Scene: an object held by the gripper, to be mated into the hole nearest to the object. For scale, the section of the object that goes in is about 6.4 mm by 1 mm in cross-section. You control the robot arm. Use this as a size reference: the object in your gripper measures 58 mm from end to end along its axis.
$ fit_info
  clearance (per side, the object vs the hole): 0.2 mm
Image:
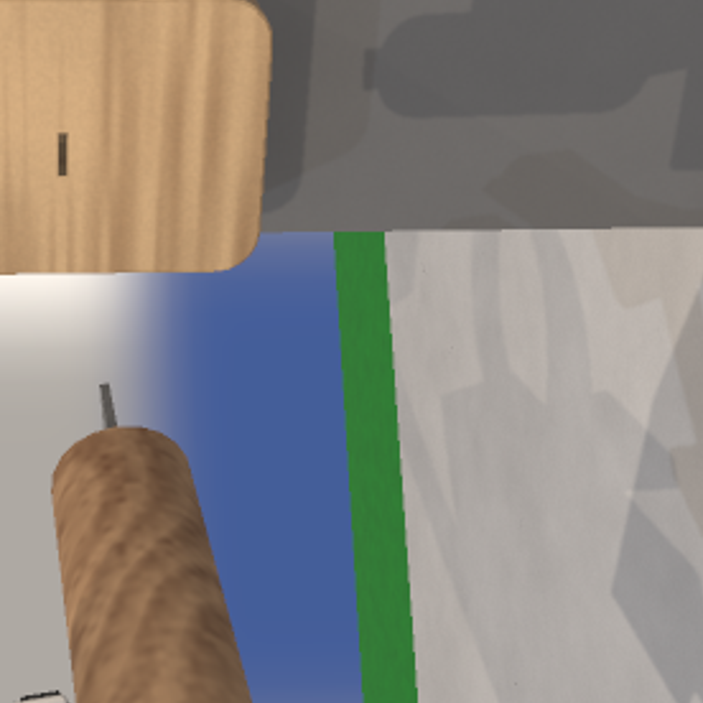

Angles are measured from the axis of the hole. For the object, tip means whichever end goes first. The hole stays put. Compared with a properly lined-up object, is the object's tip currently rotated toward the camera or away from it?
The tip is rotated 3° toward the camera.
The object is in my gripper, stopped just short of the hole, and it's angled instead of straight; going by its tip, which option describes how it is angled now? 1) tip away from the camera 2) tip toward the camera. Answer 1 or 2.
2
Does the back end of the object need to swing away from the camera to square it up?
No
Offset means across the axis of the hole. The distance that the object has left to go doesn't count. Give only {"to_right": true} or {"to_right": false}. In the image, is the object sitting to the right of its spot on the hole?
{"to_right": true}
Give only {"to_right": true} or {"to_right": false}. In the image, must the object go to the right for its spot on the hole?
{"to_right": false}
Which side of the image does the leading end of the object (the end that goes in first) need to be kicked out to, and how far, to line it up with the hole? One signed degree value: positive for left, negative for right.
-3°
